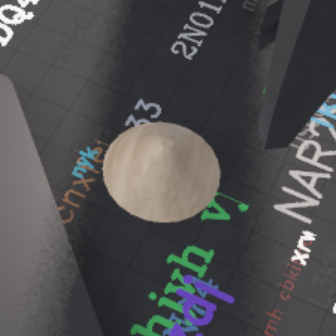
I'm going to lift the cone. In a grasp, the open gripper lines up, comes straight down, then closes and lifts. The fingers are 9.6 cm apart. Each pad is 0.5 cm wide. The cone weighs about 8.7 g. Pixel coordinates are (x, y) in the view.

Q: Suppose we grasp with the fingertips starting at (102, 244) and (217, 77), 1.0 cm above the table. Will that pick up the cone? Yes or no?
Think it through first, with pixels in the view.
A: Way in: clear.
The fingers overlap it by 1.0 cm from their tips.
They meet a corner or a slope.
That's too steep for friction to hold.
Answer: No
